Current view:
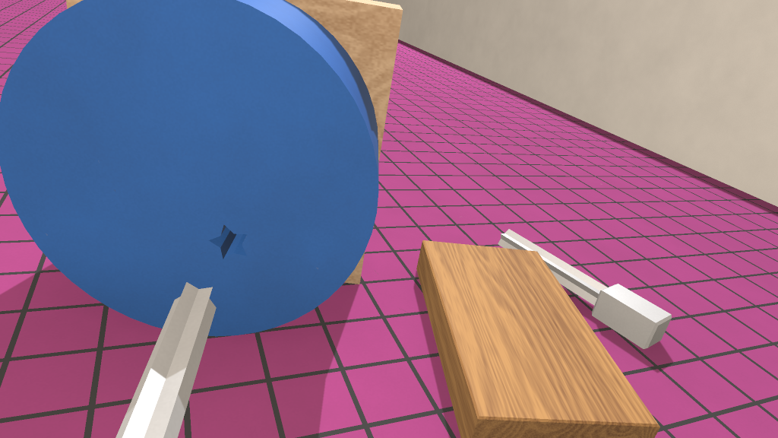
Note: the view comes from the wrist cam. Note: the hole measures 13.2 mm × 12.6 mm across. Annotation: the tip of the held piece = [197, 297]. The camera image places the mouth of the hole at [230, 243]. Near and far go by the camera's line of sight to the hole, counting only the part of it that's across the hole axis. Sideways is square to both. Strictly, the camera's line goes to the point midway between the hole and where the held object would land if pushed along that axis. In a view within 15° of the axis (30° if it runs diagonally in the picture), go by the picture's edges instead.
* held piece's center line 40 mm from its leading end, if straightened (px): [130, 418]
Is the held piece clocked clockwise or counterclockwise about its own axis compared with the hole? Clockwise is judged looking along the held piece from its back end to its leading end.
counterclockwise
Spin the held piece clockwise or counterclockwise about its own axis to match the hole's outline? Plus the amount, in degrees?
clockwise, 8.3 degrees
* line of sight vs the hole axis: 32.3 degrees
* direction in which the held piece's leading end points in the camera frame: [-0.12, -0.45, 0.88]
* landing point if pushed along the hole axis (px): [232, 232]
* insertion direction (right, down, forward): [-0.02, -0.43, 0.90]
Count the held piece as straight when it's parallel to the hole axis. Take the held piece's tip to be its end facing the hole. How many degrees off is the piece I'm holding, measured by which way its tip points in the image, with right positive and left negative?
-5.4°
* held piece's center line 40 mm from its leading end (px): [152, 420]
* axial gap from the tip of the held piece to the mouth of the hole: 37 mm
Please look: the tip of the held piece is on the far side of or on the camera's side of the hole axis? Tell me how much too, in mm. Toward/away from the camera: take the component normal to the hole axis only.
camera's side, 4 mm
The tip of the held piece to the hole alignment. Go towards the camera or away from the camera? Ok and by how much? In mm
away, 4 mm
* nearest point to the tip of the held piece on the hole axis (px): [194, 309]
